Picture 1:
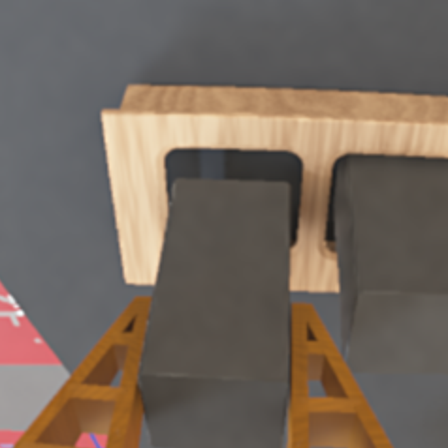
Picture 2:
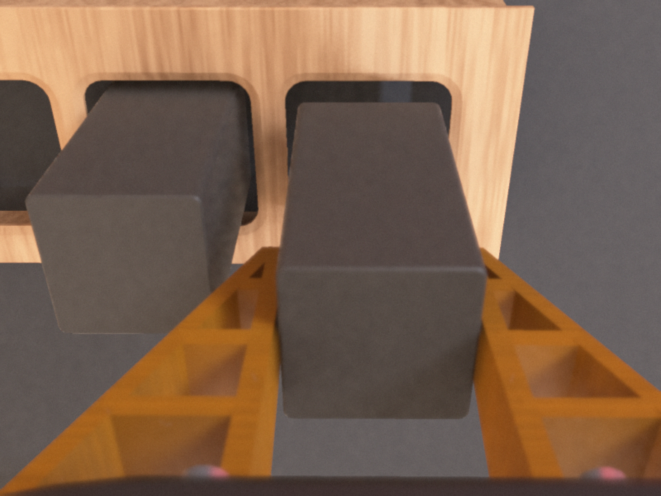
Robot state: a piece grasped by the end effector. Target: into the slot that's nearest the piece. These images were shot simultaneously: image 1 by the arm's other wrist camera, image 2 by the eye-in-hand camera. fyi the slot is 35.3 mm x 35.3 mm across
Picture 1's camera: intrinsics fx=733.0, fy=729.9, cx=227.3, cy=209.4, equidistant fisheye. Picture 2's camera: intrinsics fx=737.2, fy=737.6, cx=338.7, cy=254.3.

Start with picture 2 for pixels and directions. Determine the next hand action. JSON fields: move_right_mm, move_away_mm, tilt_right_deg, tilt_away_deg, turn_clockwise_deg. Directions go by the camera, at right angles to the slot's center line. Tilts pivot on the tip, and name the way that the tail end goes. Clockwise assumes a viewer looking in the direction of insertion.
{"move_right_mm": 0.0, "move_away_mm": 1.3, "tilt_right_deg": 0, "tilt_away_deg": 0, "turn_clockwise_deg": 0}
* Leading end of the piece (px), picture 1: (232, 222)
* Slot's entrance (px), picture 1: (233, 204)
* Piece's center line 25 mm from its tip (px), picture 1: (225, 294)
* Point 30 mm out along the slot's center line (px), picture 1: (225, 289)
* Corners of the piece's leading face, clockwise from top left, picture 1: (173, 177), (291, 181), (285, 264), (179, 259)
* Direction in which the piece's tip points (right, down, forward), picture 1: [0.07, -0.66, 0.75]
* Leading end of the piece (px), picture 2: (367, 166)
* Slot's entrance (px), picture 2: (367, 160)
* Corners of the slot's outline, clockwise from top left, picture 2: (283, 82), (454, 82), (441, 229), (289, 228)
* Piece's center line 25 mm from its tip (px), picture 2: (371, 227)
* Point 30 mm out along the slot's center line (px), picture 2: (371, 232)
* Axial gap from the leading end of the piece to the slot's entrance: 6 mm
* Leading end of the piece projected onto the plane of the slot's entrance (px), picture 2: (367, 154)
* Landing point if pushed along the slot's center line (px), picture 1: (233, 208)
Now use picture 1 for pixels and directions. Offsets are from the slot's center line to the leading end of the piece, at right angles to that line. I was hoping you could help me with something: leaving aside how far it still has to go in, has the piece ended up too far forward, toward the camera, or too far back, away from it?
back
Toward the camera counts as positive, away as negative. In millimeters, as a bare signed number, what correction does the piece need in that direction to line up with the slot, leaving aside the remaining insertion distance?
1
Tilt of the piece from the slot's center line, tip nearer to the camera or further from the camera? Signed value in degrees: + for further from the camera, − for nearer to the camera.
0
